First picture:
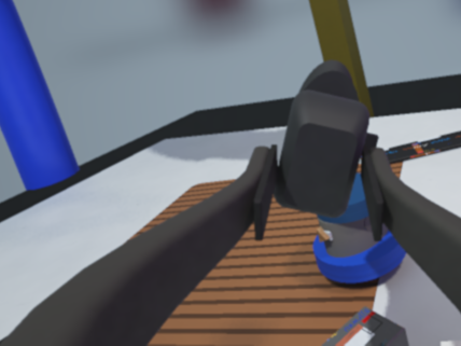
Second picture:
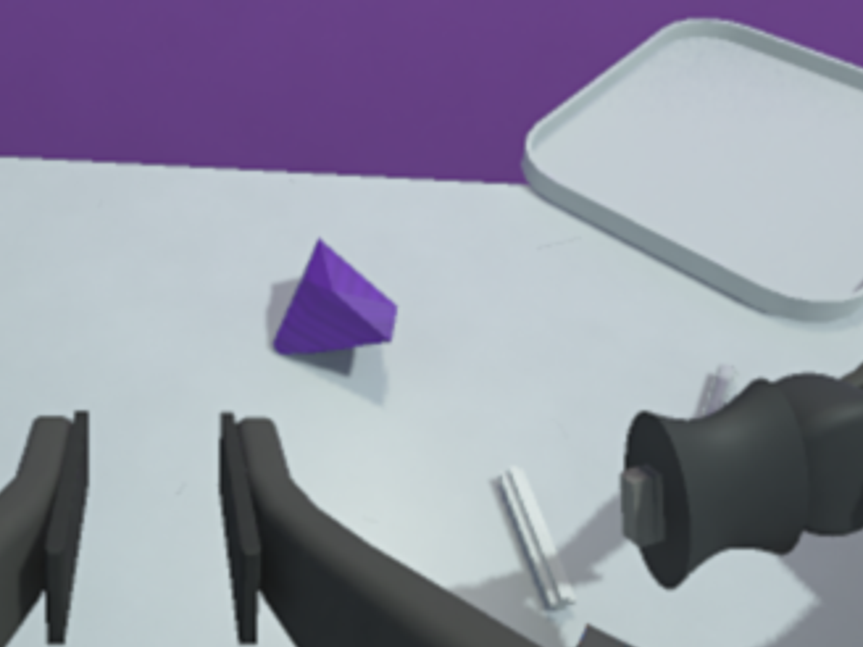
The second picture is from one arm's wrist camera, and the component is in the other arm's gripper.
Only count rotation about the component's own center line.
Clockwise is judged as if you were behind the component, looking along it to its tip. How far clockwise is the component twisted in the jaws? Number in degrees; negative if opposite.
12
